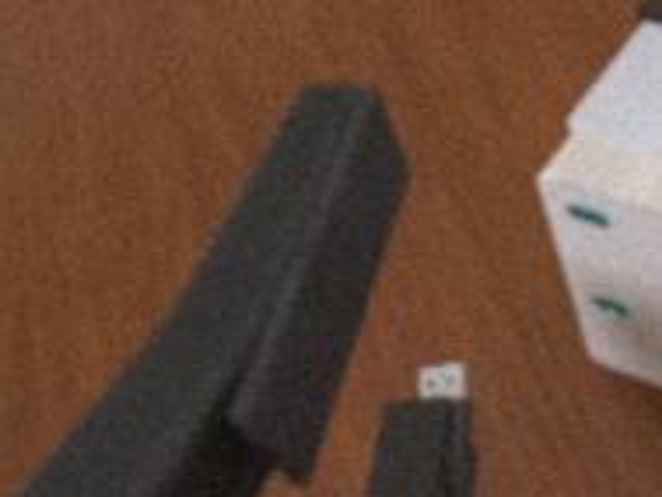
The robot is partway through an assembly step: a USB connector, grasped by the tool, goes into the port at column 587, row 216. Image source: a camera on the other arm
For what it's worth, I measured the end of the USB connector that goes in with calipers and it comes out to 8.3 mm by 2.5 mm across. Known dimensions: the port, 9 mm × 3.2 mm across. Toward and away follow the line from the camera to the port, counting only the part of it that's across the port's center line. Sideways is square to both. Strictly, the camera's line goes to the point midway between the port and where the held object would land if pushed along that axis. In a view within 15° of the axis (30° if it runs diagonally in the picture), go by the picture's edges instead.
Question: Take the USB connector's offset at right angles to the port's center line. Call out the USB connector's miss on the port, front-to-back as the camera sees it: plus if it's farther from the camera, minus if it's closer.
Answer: +10 mm
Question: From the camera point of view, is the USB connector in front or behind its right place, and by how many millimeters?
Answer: Behind, 10 mm
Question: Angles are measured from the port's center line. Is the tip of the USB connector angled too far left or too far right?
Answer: Too far left
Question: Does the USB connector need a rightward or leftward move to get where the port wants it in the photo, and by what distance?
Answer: Rightward, 6 mm
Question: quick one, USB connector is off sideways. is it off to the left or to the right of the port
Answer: to the left
